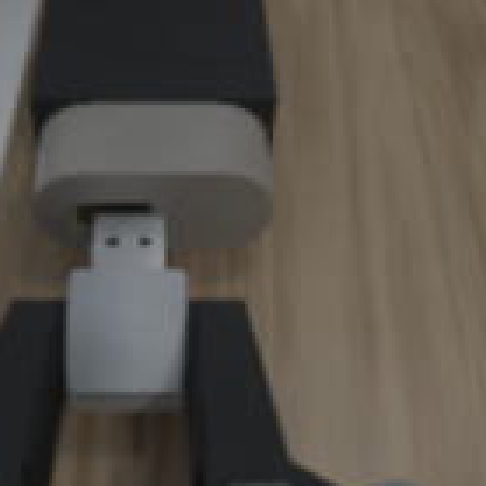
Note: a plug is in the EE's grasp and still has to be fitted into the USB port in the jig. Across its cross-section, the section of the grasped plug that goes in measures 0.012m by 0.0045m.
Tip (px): (130, 220)
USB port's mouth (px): (112, 214)
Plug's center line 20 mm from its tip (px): (127, 325)
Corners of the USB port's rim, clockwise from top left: (75, 205), (148, 205), (149, 222), (77, 222)
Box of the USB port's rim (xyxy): [75, 205, 149, 222]
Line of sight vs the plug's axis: 56°
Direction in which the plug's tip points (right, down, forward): [0.00, -0.85, 0.53]
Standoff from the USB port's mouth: 1.6 mm
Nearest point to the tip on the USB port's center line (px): (112, 221)

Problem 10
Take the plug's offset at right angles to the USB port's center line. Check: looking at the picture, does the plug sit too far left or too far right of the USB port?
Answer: Too far right

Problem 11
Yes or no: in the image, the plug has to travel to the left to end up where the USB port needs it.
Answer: Yes

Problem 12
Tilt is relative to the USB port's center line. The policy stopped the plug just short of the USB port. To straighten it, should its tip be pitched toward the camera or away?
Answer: Its tip should be pitched away from the camera.

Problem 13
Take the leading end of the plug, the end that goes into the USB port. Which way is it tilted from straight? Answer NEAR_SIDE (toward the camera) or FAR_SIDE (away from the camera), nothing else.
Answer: NEAR_SIDE
